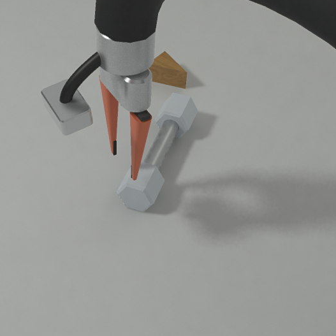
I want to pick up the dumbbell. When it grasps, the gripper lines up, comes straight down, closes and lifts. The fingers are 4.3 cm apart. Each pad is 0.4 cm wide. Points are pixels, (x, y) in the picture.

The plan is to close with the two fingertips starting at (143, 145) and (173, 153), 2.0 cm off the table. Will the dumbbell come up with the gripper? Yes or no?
Yes
